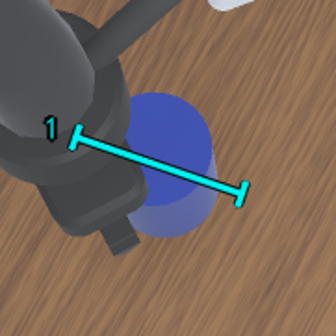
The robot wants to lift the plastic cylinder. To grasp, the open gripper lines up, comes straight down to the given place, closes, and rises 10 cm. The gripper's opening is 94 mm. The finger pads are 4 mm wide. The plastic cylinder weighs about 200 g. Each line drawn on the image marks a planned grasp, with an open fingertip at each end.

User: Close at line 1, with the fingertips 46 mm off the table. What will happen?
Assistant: It's held firmly, and lifts cleanly.
